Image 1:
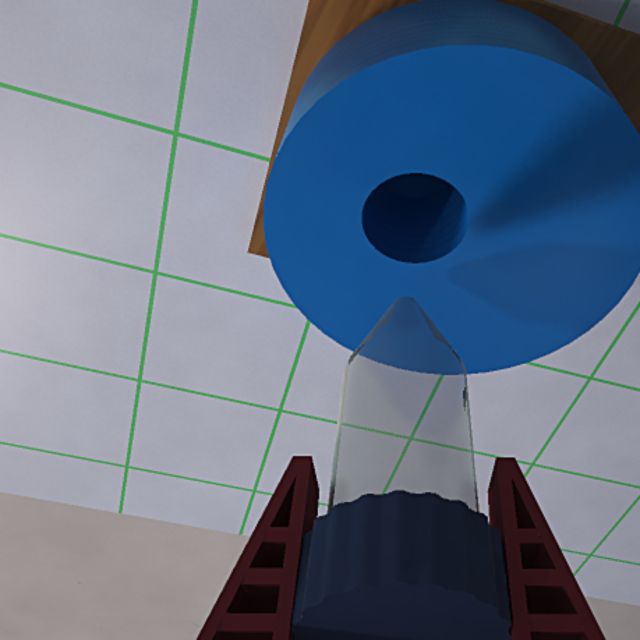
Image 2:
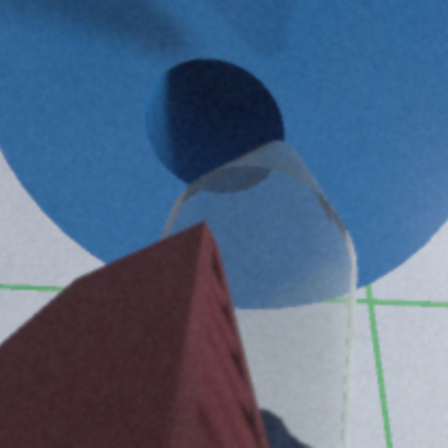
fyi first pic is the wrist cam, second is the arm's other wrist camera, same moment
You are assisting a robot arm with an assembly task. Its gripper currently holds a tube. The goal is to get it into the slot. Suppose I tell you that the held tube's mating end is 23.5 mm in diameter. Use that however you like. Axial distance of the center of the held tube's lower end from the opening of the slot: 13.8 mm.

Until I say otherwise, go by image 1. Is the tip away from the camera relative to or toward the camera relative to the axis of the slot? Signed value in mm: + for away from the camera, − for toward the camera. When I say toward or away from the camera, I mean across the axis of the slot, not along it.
13
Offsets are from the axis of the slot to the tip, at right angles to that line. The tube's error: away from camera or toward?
Away from the camera.
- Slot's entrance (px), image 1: (415, 220)
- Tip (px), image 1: (405, 306)
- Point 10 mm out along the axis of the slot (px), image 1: (415, 245)
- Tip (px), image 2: (280, 159)
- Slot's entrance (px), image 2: (213, 126)
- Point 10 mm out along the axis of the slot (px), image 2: (199, 159)
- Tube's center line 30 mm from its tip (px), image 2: (246, 310)
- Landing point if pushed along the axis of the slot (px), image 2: (290, 112)
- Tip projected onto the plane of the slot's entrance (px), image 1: (406, 268)
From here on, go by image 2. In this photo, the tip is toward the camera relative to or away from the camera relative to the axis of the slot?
Toward
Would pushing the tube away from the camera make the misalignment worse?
No
